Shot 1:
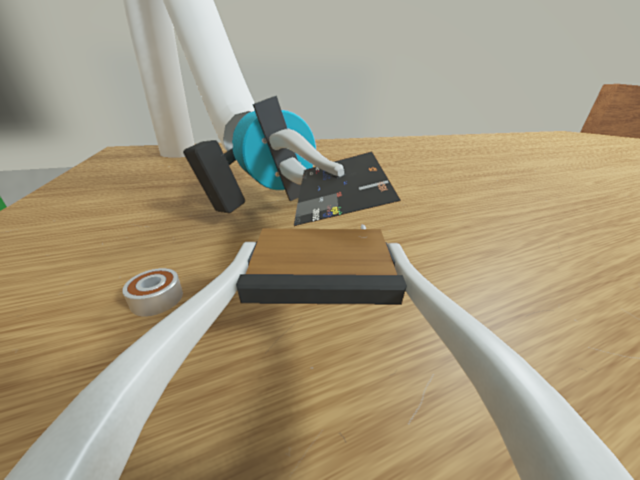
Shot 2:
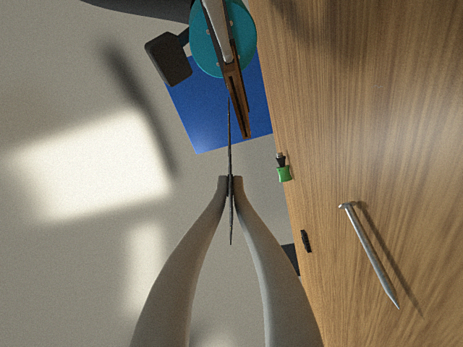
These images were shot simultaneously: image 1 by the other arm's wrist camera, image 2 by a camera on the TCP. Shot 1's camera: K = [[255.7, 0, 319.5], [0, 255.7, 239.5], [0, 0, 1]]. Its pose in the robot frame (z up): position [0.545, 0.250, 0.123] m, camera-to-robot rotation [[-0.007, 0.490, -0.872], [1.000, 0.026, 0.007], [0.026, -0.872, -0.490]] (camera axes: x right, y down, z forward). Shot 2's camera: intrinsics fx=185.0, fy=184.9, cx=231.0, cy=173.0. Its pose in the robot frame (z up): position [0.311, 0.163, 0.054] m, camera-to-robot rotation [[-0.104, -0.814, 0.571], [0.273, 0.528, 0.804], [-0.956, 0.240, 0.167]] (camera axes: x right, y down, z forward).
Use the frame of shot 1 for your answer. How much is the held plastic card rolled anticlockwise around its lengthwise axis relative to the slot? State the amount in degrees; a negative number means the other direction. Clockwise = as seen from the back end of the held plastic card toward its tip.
-16

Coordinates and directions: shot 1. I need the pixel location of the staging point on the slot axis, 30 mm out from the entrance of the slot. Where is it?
[321, 208]

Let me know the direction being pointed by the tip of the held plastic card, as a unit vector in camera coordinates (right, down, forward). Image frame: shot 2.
[-0.03, -0.83, 0.56]

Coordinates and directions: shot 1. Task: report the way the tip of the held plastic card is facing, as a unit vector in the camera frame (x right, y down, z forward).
[-0.01, 0.56, -0.83]

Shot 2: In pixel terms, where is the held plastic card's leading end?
[228, 126]

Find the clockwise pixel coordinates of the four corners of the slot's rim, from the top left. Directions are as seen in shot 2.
[229, 77], [232, 76], [247, 136], [245, 136]

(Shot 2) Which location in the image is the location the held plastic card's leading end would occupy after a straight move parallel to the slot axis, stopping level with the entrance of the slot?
[228, 126]

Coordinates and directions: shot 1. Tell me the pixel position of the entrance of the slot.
[321, 234]

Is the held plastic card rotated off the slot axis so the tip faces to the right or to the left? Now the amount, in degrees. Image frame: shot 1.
0°

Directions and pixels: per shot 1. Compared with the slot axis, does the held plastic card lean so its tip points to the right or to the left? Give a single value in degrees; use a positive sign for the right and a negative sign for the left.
0

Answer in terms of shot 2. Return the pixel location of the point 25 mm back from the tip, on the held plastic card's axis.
[229, 150]

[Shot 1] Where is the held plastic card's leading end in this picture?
[345, 213]

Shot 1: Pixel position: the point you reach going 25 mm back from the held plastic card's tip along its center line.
[342, 193]

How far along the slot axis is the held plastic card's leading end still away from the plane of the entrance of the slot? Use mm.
0.7 mm

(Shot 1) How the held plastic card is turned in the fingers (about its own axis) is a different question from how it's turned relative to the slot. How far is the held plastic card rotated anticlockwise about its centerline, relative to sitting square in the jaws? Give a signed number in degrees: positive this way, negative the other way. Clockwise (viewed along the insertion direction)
0

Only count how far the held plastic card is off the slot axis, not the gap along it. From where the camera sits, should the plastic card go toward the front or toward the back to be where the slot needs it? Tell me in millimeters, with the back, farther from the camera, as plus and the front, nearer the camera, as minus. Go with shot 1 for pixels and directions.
+11.0 mm

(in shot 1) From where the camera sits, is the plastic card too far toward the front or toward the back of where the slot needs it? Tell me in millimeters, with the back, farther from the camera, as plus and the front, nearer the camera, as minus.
-11.0 mm

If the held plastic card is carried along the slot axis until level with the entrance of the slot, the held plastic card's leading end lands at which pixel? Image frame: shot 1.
[345, 214]

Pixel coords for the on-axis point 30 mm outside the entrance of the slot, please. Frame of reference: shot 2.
[242, 140]

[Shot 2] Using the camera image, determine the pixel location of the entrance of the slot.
[239, 111]
